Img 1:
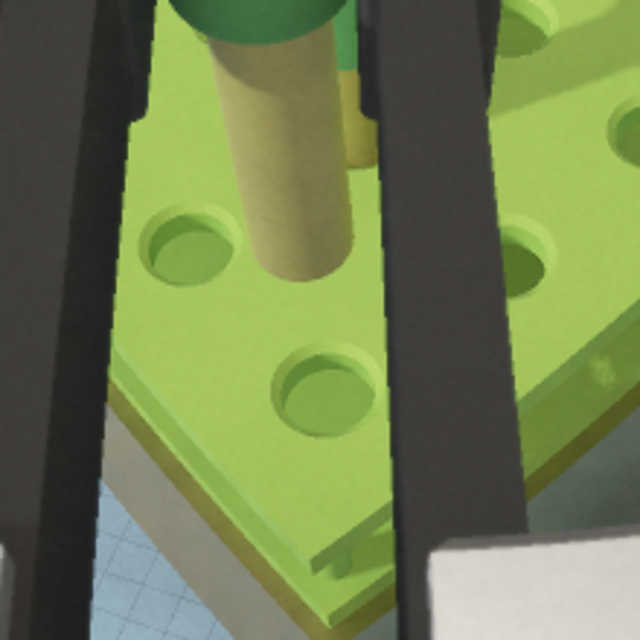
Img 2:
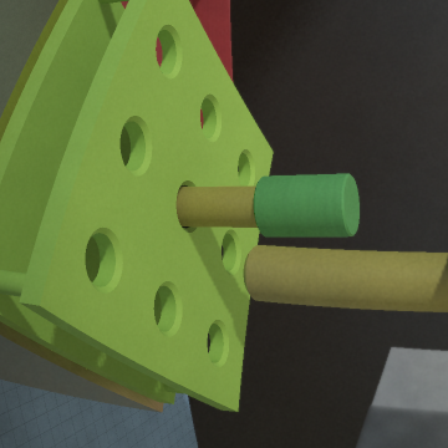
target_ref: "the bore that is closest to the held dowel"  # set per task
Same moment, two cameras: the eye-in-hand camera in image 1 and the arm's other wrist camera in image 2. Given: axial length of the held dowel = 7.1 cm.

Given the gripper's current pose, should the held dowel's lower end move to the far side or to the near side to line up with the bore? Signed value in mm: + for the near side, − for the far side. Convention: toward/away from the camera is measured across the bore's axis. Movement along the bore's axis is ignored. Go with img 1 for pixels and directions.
-0.9
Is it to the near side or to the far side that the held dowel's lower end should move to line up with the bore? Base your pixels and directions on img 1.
far side
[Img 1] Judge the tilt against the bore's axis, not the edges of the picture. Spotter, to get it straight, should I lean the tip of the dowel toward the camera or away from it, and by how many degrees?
Toward the camera, 4°
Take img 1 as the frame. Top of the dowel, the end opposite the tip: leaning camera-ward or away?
Camera-ward
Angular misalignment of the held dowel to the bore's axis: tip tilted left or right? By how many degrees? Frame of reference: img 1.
1° left
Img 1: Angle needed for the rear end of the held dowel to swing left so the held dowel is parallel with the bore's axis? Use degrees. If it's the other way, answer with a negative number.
+1
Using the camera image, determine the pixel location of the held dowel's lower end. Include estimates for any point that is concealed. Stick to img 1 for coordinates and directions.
[302, 241]
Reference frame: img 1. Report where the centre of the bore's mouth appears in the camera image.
[327, 388]
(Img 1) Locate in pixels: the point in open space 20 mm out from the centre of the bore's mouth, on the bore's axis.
[312, 313]
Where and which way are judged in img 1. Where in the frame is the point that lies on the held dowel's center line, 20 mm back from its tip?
[287, 142]
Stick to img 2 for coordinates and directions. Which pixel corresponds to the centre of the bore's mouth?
[104, 260]
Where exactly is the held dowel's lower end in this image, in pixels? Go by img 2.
[253, 272]
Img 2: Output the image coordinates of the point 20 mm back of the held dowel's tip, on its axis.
[349, 279]
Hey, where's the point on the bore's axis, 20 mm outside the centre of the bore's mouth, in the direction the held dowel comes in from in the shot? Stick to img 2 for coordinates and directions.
[179, 265]
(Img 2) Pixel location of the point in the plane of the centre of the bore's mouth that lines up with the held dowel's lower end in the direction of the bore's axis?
[103, 264]
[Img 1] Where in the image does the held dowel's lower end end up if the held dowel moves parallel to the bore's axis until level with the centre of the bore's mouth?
[332, 393]
